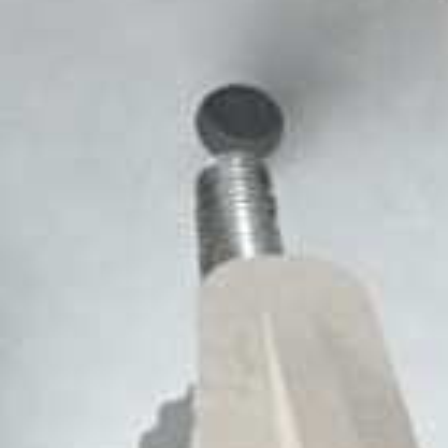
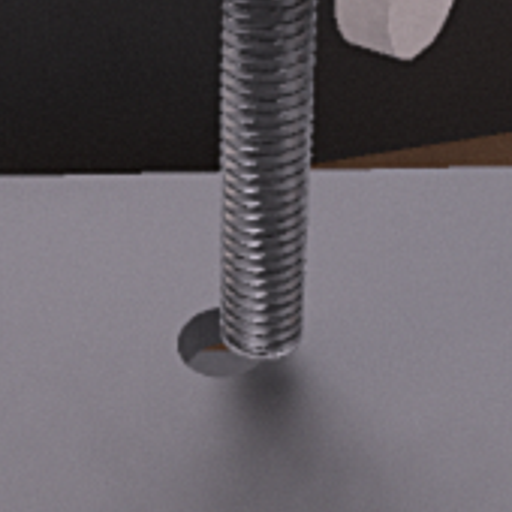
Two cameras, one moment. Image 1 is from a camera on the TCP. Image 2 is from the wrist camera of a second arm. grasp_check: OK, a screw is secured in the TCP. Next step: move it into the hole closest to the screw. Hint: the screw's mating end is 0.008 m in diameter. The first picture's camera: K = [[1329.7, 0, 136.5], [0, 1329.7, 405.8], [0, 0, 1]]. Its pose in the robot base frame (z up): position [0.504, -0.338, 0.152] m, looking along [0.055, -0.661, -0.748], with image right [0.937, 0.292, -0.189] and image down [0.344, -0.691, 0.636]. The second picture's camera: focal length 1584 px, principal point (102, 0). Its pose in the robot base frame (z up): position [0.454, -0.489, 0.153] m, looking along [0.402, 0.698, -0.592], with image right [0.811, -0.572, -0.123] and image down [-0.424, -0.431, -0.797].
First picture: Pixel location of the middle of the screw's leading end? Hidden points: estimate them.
(232, 185)
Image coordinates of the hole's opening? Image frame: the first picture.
(239, 125)
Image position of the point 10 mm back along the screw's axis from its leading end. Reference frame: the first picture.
(238, 239)
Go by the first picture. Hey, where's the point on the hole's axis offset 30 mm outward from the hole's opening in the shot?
(191, 300)
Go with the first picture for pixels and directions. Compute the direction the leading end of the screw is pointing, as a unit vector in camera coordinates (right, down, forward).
[0.00, -0.63, 0.78]
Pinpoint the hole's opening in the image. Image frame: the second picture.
(222, 341)
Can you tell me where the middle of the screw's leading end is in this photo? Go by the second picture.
(261, 335)
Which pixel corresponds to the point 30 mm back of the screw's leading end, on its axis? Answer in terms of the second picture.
(268, 56)
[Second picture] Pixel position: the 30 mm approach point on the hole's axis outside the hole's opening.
(195, 107)
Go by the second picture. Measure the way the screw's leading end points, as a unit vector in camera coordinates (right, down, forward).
[0.03, 0.89, 0.45]
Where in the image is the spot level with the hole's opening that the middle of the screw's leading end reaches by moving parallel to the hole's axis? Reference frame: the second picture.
(263, 361)
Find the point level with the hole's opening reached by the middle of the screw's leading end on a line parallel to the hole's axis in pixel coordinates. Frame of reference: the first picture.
(237, 167)
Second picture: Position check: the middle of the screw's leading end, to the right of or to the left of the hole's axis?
right
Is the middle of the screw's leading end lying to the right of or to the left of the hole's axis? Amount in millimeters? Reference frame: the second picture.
right, 4 mm
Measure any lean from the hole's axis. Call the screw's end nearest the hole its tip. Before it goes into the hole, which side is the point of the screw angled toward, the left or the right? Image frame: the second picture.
It's angled toward the left.
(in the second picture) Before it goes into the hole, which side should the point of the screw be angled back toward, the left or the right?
It should be angled back toward the right.
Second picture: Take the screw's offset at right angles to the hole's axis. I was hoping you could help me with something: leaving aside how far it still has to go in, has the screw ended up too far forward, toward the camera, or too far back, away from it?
forward
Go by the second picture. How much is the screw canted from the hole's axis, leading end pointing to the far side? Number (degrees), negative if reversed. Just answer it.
-10
